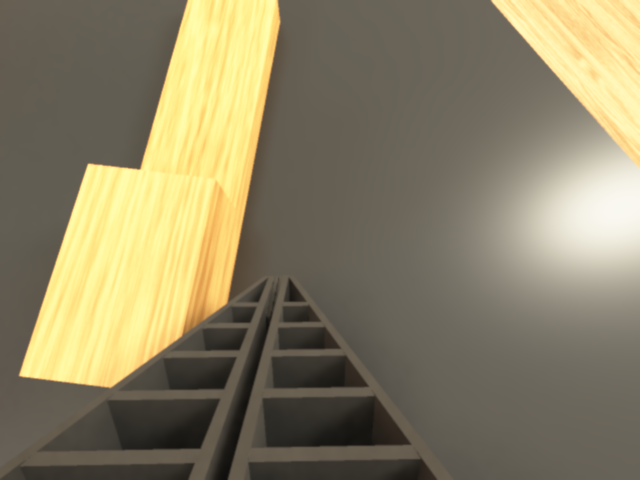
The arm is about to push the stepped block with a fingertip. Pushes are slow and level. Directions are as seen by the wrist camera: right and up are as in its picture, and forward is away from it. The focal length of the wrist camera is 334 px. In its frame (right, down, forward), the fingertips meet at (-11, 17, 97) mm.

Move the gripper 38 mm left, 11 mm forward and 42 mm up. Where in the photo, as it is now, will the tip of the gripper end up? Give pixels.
(166, 161)

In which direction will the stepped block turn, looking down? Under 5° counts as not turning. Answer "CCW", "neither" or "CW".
neither
